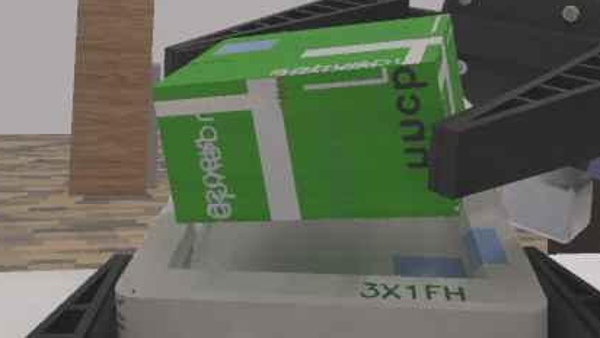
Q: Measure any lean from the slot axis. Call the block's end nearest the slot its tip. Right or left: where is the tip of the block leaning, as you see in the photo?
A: right
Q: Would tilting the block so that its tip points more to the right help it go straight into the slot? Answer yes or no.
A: no
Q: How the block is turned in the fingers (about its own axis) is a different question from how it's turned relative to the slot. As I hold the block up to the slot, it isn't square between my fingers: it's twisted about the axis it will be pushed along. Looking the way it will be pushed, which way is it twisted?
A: Counterclockwise
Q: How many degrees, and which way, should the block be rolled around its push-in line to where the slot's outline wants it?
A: 11° counterclockwise.
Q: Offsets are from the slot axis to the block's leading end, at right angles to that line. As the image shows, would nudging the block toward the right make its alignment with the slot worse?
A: Yes
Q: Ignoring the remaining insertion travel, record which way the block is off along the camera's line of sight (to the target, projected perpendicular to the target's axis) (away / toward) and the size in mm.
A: Toward, 7.5 mm
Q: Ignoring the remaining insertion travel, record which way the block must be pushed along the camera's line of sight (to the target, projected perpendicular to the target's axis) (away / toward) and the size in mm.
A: Away, 7.5 mm
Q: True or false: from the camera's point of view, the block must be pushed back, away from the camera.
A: True
